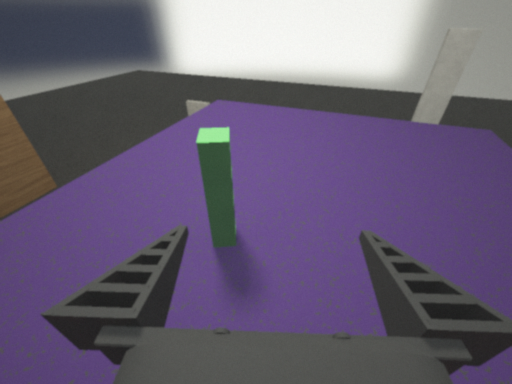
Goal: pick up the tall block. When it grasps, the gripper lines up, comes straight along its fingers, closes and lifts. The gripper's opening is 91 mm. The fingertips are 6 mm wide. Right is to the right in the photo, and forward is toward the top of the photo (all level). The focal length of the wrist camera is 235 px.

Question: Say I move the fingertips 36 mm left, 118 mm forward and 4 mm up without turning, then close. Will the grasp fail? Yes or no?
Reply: No
